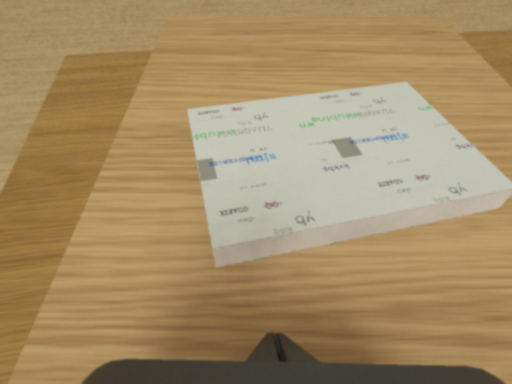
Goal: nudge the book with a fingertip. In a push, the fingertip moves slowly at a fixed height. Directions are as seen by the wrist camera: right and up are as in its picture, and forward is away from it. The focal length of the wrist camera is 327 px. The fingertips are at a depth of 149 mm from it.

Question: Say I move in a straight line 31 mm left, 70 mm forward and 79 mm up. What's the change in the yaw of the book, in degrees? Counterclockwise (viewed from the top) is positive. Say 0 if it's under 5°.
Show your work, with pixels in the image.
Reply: The push goes from [274, 340] to [222, 175].
In the image, it goes mostly up.
The center of mass is at [331, 155]. Projected to the push's height, it's at [329, 161].
The push's line passes left of the center of mass.
Pushing up, left of the center of mass, turns it clockwise.
Answer: -27

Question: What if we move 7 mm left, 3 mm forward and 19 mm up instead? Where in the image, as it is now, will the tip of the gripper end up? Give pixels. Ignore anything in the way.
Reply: [259, 295]
